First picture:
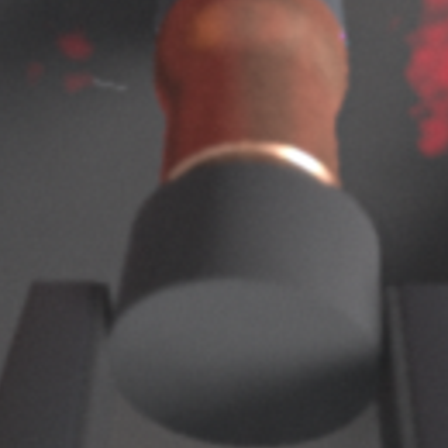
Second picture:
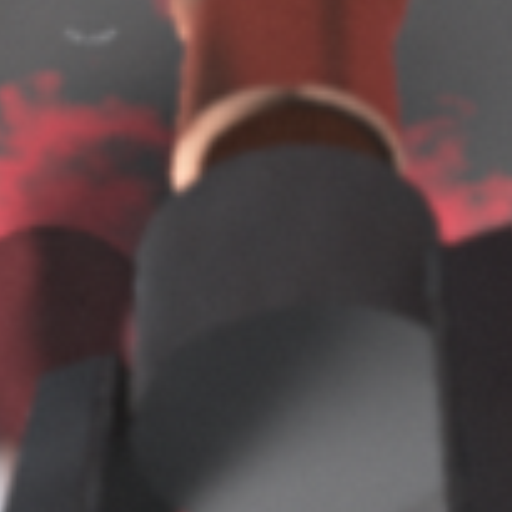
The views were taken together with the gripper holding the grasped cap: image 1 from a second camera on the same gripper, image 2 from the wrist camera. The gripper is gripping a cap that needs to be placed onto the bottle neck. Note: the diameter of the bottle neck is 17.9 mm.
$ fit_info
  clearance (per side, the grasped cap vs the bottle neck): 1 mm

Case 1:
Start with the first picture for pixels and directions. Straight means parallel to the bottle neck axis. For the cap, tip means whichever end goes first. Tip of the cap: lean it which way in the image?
Left

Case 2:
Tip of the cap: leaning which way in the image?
Right

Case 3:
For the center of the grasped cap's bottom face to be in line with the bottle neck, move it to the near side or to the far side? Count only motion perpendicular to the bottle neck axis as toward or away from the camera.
far side

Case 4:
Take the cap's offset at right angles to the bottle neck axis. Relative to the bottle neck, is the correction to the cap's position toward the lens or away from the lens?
Away from the lens
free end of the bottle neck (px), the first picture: (249, 215)
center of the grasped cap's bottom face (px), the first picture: (253, 252)
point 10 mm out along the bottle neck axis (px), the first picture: (248, 293)
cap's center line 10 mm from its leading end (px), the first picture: (245, 336)
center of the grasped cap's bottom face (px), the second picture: (292, 258)
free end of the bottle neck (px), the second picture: (289, 176)
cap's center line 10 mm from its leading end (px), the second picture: (301, 377)
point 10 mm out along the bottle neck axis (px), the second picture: (288, 285)
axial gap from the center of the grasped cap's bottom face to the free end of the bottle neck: 0.6 cm
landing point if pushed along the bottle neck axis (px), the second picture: (292, 191)
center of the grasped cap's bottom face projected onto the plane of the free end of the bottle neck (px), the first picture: (253, 204)
